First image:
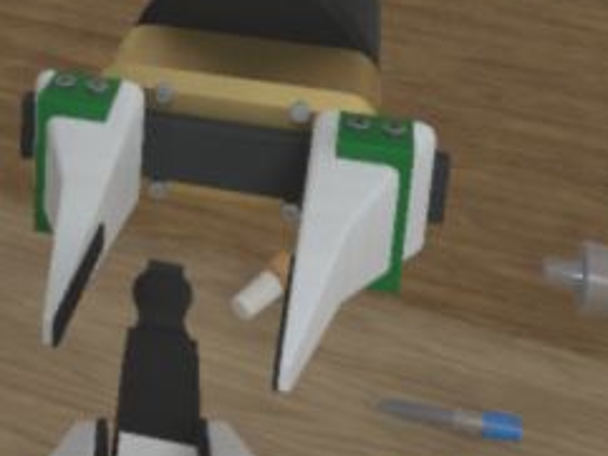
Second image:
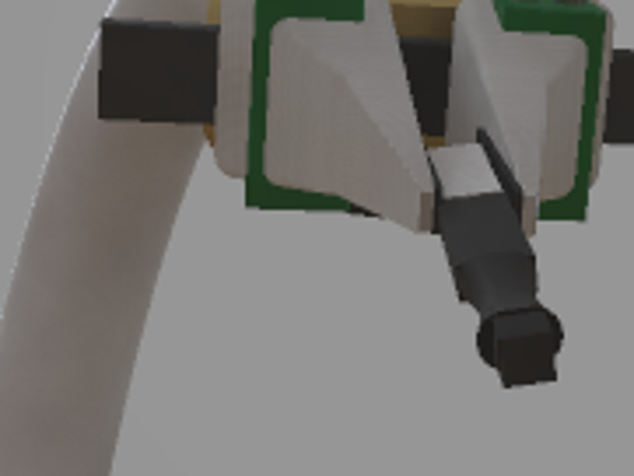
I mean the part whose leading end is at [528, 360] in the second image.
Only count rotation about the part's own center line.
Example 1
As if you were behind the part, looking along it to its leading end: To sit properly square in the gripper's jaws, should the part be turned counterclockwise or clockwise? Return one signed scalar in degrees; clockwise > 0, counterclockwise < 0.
-10.6
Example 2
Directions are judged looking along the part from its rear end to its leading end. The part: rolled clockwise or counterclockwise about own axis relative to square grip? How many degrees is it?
Clockwise, 10.6°
